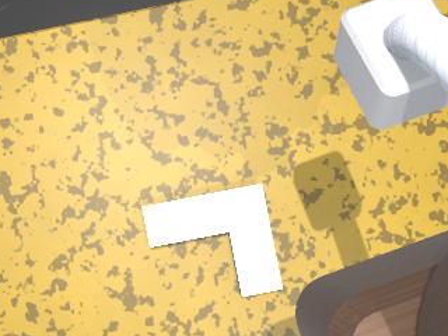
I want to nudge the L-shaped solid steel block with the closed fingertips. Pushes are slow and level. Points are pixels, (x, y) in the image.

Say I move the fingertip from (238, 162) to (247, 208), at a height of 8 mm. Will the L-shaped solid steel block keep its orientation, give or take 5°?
No
